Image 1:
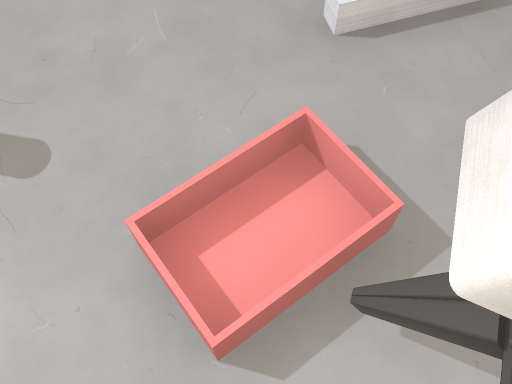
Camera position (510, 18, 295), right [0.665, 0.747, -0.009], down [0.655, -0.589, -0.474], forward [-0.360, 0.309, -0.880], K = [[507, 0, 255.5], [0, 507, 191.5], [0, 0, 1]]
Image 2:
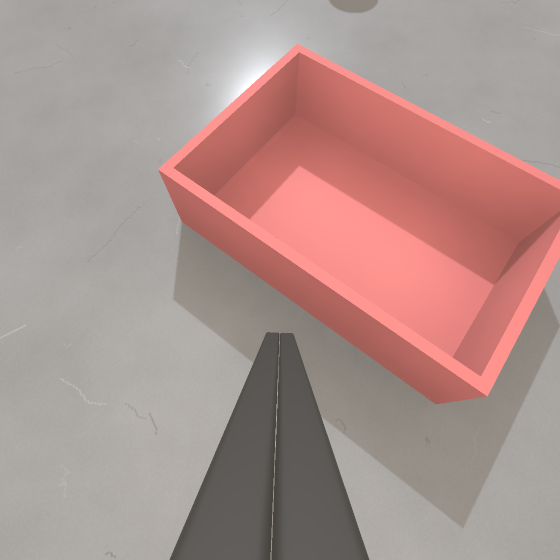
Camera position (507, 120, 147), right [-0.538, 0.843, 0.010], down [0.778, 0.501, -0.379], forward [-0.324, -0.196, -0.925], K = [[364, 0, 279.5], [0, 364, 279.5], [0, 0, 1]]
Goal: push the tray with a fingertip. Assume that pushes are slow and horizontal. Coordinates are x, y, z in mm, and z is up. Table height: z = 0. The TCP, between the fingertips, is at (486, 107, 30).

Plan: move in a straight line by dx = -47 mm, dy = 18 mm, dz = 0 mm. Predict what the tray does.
It slides, and turns counterclockwise by about 15° (seen from above).
